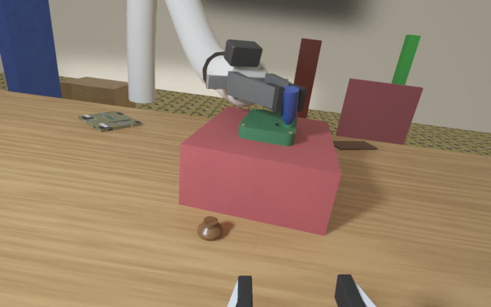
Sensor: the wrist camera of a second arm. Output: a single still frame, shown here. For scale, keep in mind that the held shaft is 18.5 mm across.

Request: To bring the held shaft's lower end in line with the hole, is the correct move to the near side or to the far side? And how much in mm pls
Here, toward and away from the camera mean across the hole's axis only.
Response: Hard to tell from this view: somewhere between 2.0 mm to the near side and 16.0 mm to the far side. I'd look again from closer, or from another side.

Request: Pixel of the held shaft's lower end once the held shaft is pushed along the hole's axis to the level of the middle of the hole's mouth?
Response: [287, 127]

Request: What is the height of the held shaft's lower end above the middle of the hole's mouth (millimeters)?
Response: 5.5

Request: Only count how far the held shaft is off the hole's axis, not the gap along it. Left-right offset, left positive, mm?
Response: -5.1 mm

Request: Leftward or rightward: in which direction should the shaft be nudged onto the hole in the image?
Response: Leftward

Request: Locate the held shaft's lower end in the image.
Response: [288, 123]

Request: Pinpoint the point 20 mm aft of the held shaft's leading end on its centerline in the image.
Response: [289, 107]

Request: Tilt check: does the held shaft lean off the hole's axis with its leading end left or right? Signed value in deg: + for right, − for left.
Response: 6

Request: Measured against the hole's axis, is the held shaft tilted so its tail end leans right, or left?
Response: left

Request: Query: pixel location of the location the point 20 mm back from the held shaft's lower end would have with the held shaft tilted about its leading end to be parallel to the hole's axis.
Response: [291, 106]

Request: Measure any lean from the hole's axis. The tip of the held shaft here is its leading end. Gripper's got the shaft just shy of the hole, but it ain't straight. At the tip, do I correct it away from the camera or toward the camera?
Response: Toward

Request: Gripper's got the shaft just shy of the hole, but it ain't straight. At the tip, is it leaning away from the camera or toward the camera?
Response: Away

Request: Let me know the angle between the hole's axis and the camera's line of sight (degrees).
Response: 74

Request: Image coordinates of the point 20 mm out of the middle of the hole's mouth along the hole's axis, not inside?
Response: [286, 108]

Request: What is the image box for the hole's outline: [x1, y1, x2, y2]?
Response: [275, 122, 291, 128]

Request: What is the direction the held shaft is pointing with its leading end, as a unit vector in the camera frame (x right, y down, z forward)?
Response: [0.03, 0.81, 0.59]

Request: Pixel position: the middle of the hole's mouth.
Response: [283, 125]
